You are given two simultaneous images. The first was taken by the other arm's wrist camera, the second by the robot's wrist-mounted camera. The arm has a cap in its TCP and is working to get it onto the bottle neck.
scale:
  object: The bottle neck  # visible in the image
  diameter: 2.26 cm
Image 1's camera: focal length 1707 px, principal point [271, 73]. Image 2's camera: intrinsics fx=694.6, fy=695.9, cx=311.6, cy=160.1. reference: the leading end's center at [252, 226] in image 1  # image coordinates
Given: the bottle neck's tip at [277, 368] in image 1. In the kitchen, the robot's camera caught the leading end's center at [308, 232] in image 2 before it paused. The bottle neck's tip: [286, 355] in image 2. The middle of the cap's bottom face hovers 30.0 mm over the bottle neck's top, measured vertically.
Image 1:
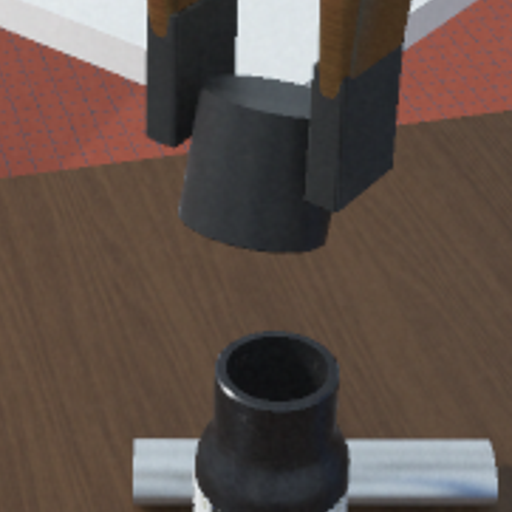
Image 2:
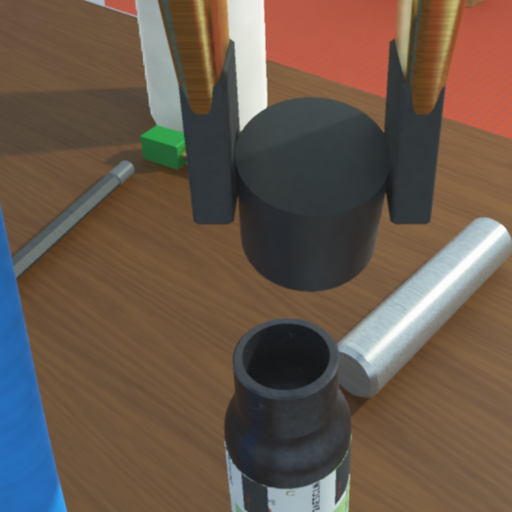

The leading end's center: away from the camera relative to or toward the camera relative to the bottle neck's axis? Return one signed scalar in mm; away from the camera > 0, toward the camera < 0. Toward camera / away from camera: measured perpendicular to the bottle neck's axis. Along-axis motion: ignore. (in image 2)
2.6

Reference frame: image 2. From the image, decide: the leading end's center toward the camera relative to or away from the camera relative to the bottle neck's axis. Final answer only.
away

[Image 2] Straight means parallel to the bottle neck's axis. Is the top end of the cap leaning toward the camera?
Yes
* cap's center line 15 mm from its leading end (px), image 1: [268, 143]
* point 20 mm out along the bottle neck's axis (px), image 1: [282, 277]
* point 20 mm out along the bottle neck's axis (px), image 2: [284, 282]
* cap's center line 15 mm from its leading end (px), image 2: [311, 183]
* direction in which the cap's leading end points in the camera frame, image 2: [-0.04, 0.65, 0.76]
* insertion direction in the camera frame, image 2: [0.00, 0.85, 0.52]
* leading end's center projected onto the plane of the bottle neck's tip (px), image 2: [309, 345]
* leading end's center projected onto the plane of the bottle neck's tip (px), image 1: [246, 365]
